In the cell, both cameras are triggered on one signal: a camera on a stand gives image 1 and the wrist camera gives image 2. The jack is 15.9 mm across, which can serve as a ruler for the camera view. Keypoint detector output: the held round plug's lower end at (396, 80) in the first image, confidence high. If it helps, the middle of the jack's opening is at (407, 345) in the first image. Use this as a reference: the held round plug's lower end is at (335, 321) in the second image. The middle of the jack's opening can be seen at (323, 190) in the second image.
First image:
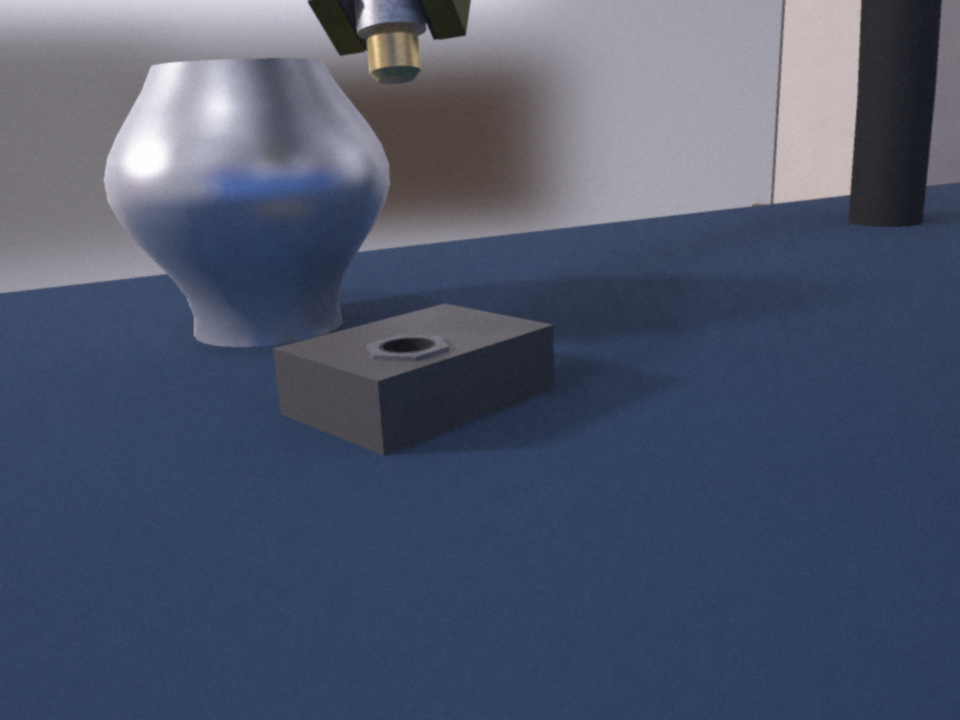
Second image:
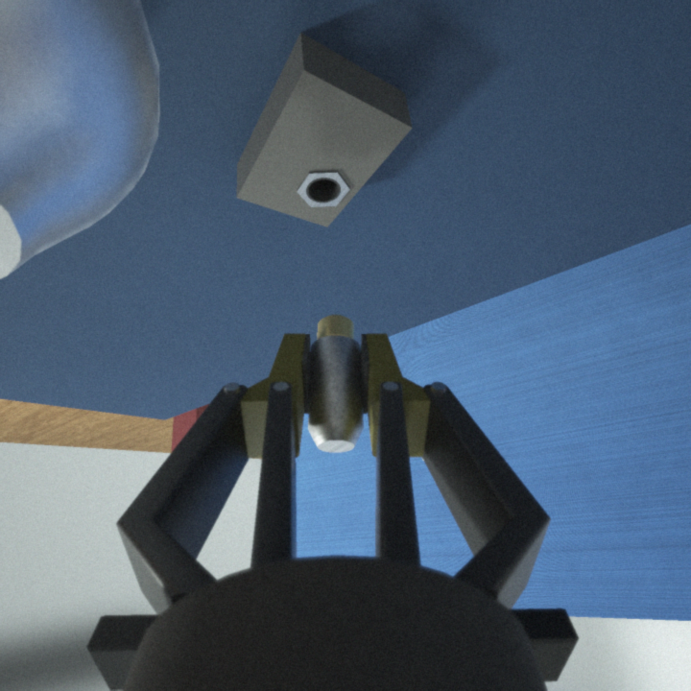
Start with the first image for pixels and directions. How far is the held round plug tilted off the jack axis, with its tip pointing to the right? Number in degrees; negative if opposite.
1
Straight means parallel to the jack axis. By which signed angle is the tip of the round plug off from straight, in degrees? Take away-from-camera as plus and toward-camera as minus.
-11°
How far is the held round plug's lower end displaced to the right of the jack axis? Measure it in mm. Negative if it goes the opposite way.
2.3
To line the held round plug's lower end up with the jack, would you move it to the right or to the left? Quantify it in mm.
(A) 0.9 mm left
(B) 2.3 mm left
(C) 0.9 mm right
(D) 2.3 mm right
B
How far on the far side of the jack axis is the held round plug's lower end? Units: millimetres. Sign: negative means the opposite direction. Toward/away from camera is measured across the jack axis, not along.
8.0
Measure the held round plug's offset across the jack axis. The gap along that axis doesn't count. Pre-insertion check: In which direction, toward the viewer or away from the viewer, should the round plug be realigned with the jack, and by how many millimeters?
Toward the viewer, 8.0 mm
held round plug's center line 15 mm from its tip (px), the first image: (391, 28)
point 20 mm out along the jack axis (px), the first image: (402, 283)
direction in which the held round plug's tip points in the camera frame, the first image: [0.08, 0.99, 0.12]
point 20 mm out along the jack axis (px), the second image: (326, 221)
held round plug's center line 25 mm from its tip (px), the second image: (335, 372)
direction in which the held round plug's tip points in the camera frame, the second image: [-0.01, -0.84, 0.53]
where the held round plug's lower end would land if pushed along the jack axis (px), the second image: (322, 178)
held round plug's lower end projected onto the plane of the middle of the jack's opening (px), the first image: (413, 338)
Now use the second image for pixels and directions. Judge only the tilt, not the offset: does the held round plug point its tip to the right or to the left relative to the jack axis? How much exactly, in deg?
4° right
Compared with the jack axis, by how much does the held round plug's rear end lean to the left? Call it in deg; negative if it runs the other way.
4
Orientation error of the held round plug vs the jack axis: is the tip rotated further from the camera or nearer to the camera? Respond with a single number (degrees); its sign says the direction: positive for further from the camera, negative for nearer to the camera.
10
